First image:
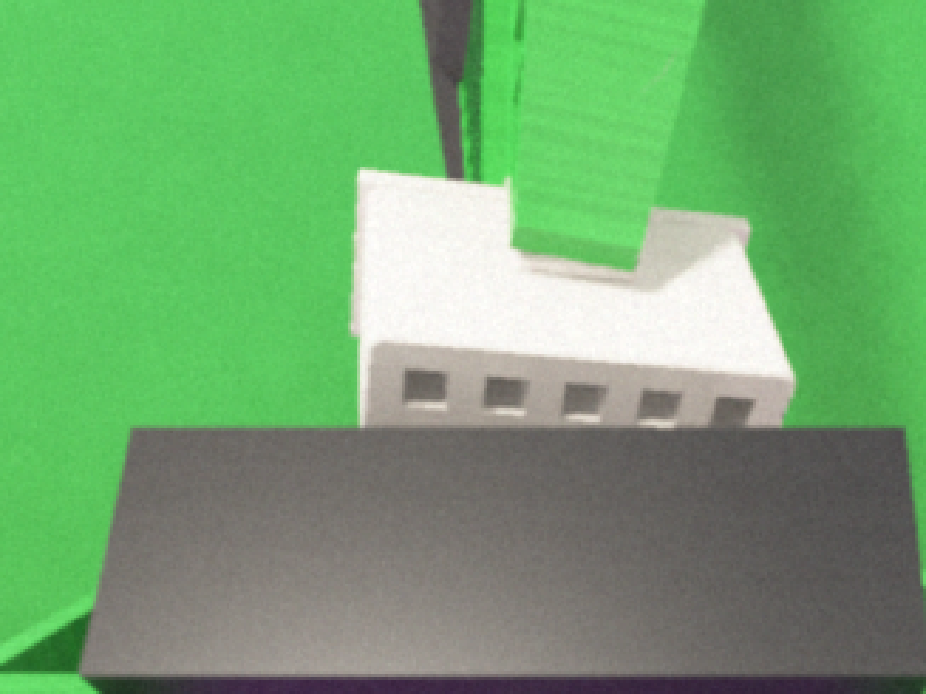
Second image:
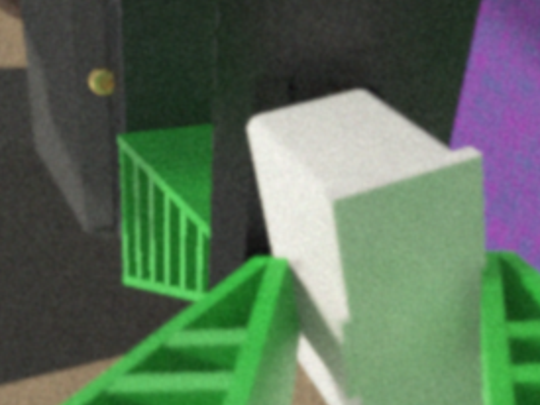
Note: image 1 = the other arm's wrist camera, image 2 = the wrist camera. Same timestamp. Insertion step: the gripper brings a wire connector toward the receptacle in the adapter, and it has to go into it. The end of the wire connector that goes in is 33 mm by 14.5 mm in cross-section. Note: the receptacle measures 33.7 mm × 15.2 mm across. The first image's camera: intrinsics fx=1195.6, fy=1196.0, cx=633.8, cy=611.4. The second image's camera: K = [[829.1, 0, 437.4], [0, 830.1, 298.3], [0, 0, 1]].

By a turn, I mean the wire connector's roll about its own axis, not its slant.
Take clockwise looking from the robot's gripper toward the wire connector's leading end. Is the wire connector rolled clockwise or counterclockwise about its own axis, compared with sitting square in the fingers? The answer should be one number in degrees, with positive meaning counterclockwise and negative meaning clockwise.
1.8
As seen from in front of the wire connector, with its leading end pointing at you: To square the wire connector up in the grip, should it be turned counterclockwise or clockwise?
Counterclockwise
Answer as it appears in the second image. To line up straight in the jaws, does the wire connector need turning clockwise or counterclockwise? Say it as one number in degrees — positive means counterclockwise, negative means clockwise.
-1.8
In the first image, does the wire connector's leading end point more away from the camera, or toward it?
Toward
